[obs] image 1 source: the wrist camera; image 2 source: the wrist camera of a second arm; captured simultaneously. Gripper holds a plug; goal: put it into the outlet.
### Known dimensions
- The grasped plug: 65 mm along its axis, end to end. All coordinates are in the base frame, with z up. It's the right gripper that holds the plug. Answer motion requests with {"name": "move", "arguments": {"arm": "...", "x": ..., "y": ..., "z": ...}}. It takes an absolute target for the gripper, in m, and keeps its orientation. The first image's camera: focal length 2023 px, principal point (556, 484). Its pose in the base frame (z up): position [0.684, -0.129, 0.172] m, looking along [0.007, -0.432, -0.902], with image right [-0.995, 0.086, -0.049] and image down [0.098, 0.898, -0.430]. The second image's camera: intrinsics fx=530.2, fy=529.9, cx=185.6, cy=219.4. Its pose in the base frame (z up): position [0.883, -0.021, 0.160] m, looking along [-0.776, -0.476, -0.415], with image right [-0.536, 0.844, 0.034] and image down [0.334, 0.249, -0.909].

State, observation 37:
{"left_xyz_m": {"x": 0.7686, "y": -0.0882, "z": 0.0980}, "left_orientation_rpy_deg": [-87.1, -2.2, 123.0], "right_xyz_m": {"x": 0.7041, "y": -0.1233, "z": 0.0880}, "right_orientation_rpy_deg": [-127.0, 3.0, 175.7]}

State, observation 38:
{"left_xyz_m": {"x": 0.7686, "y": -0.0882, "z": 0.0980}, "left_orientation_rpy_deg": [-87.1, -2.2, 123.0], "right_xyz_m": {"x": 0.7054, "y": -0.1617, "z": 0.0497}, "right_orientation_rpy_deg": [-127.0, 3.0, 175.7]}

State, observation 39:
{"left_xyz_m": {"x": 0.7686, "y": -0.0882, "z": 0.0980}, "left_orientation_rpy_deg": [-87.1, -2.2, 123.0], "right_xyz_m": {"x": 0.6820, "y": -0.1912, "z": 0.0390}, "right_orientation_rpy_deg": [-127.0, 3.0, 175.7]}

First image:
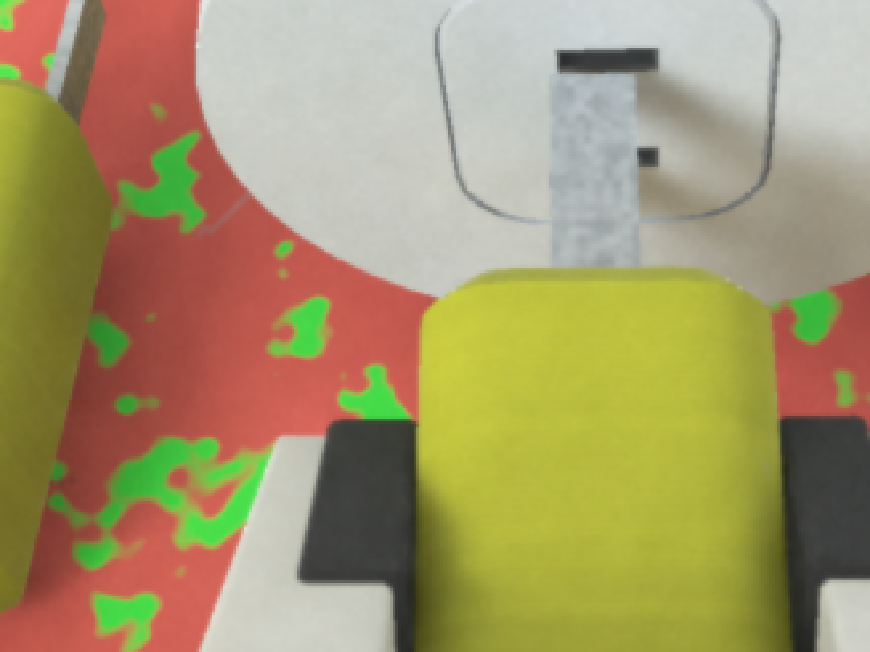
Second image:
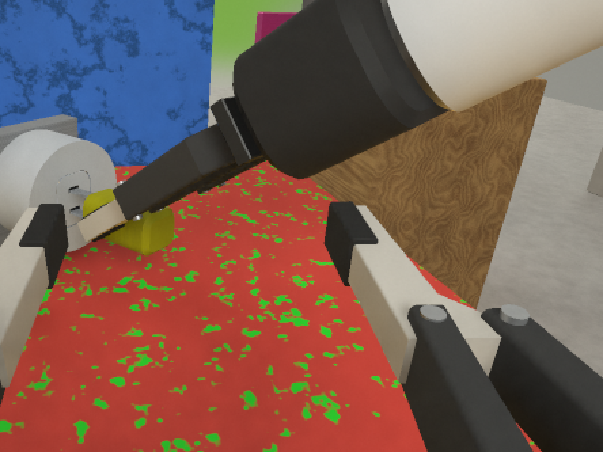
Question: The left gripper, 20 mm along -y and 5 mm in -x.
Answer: {"name": "move", "arguments": {"arm": "left", "x": 0.7636, "y": -0.1082, "z": 0.0980}}

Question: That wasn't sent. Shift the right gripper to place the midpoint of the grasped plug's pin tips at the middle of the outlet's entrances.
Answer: {"name": "move", "arguments": {"arm": "right", "x": 0.6804, "y": -0.1925, "z": 0.0390}}
